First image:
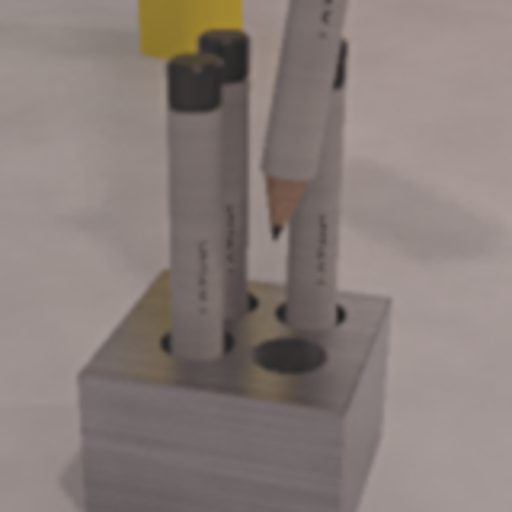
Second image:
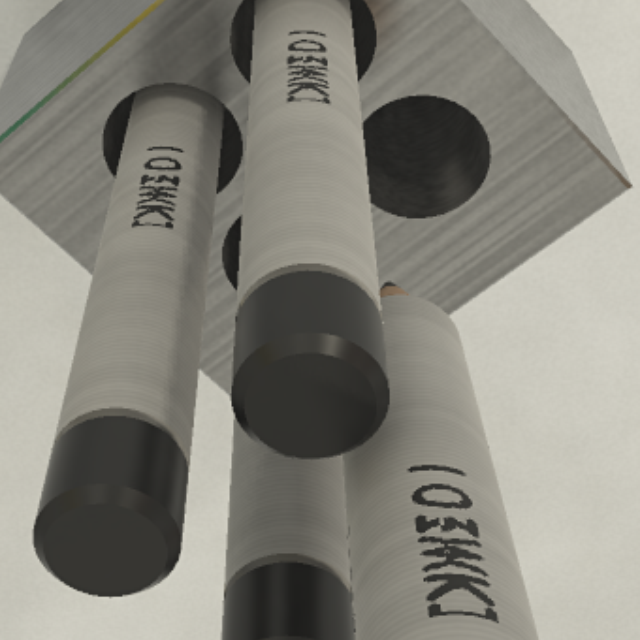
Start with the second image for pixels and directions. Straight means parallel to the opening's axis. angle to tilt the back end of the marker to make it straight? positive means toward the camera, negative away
-11°
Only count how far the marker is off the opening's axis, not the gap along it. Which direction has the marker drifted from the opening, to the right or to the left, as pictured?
It has drifted to the left.
